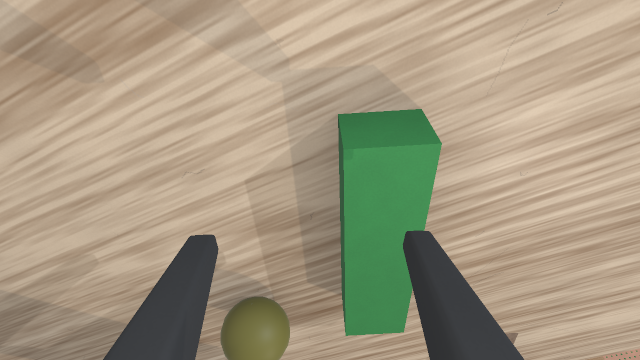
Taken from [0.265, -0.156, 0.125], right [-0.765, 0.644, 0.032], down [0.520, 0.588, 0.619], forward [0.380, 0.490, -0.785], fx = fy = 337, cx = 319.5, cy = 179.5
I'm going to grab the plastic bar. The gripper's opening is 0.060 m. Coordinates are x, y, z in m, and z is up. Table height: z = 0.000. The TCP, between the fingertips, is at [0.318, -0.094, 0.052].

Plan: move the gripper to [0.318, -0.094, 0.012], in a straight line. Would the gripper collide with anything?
Yes

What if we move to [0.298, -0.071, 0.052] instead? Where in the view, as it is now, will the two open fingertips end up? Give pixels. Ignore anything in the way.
[311, 250] and [491, 246]

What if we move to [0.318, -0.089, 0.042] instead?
[234, 227] and [404, 223]

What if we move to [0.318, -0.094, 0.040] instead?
[224, 215] and [396, 212]

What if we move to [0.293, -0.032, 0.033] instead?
[381, 252] and [520, 250]
